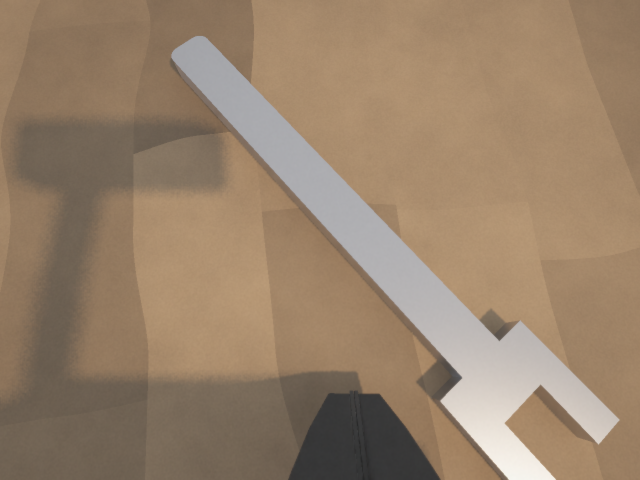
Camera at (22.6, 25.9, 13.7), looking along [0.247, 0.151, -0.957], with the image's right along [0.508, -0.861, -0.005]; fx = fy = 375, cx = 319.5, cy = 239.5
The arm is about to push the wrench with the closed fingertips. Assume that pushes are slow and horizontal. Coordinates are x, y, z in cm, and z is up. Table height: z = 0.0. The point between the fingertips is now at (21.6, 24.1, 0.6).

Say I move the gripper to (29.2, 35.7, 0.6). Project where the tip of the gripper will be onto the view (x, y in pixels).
(200, 86)

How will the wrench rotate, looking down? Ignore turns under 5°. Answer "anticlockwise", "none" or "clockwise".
none
